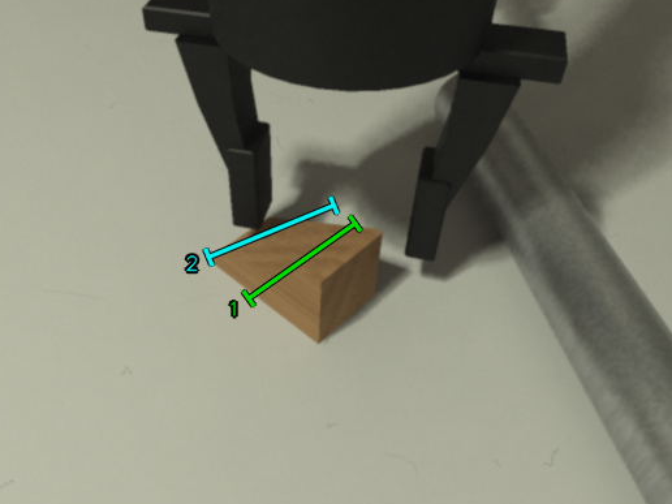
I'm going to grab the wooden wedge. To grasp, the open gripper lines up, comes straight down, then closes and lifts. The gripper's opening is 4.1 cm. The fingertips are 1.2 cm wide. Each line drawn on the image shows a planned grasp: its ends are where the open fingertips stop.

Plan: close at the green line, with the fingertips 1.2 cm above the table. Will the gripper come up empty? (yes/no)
no
